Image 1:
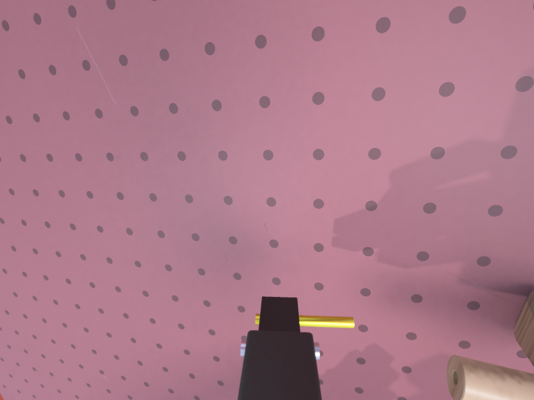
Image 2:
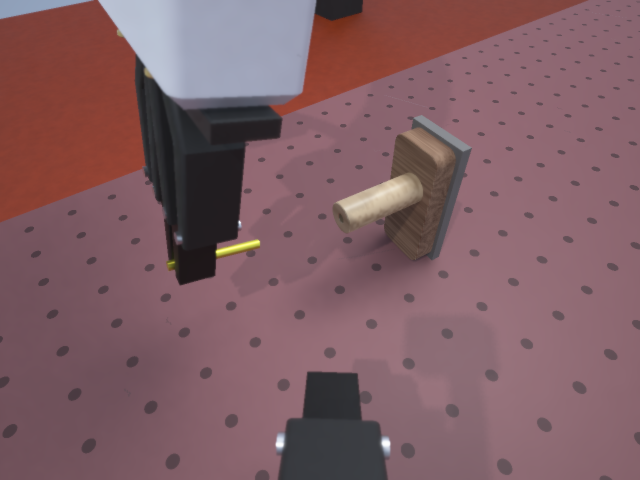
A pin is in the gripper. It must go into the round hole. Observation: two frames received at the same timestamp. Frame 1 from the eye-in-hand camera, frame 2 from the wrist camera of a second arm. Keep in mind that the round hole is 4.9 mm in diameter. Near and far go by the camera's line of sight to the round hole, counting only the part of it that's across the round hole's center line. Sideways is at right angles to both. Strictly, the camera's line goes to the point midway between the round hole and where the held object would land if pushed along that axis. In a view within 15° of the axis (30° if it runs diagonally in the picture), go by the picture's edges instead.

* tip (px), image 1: (352, 322)
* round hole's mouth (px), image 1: (454, 377)
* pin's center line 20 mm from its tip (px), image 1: (307, 320)
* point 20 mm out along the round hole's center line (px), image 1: (400, 363)
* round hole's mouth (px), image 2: (340, 218)
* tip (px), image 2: (258, 243)
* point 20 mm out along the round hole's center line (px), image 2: (305, 233)
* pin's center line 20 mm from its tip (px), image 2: (218, 253)
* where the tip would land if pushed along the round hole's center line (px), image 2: (329, 213)
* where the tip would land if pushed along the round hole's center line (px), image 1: (457, 346)
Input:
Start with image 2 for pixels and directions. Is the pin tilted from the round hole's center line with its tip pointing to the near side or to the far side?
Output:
far side
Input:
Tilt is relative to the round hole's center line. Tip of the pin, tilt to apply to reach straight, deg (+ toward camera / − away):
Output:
11.5°
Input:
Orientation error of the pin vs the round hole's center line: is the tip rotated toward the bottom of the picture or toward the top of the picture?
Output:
down
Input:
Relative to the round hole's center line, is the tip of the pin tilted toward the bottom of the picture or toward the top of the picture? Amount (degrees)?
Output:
8.3 deg down
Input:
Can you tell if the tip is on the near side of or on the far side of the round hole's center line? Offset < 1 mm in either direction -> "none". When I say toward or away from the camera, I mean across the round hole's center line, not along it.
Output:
far side
